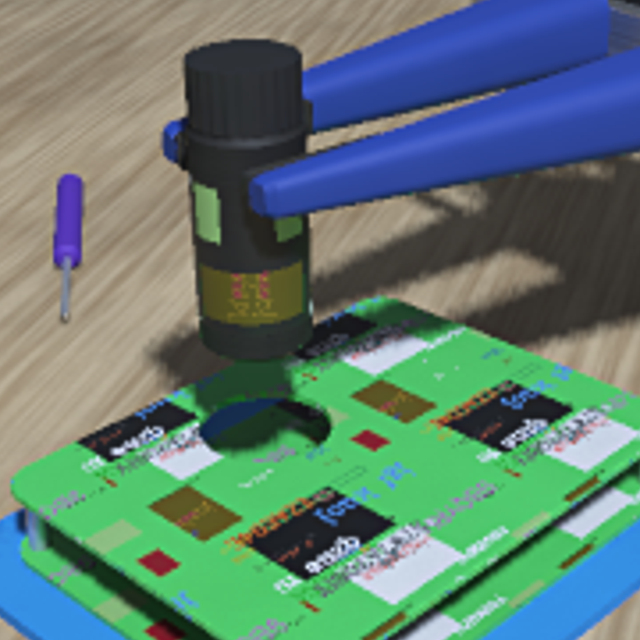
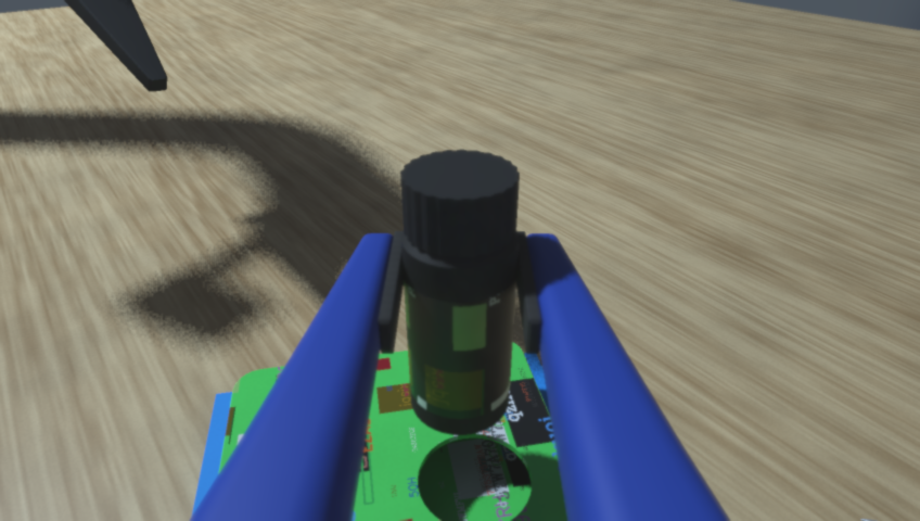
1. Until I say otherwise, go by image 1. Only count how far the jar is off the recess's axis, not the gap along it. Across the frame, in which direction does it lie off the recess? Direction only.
left
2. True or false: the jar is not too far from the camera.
True
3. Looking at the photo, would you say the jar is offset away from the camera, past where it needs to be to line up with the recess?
No
